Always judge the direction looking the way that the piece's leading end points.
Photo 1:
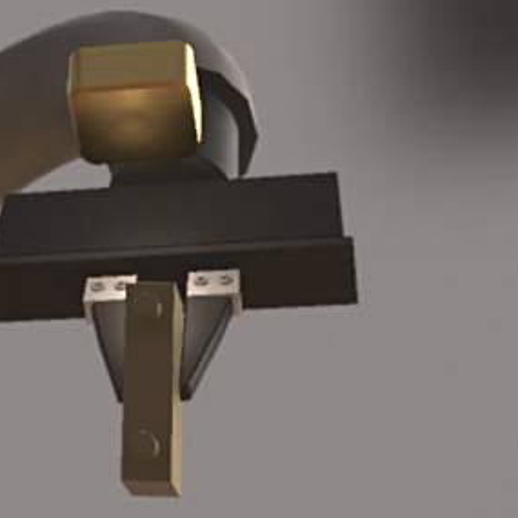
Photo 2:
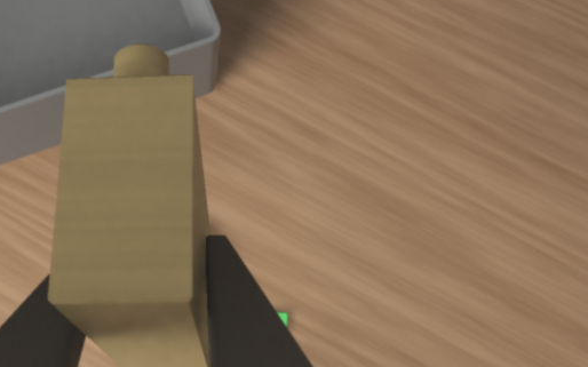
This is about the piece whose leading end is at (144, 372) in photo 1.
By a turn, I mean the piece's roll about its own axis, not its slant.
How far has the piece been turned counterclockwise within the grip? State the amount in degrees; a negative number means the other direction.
4
